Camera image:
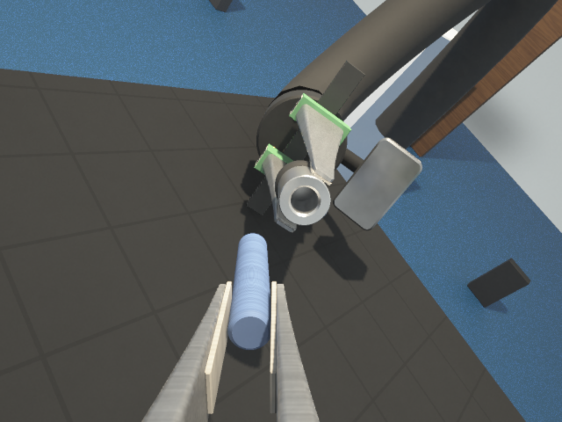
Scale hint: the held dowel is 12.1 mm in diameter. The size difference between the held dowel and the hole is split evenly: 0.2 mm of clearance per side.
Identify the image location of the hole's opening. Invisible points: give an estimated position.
[304, 201]
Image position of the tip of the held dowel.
[252, 245]
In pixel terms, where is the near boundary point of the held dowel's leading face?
[251, 235]
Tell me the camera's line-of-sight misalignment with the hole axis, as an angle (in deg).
16 degrees
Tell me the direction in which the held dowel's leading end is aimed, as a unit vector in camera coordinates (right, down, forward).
[-0.06, -0.26, 0.96]
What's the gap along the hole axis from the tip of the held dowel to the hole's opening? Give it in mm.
11.2 mm
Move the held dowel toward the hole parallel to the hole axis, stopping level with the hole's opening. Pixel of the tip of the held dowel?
[253, 236]
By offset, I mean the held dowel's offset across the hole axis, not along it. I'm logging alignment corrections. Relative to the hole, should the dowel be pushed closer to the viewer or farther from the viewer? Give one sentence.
It should be pushed closer to the viewer.
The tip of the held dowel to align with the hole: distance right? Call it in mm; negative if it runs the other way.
23.8
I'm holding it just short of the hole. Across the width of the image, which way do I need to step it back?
To the right.
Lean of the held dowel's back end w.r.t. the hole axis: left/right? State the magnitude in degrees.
Right, 2 degrees
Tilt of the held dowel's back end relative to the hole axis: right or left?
Right
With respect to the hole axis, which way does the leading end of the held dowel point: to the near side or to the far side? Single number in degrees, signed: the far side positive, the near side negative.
1
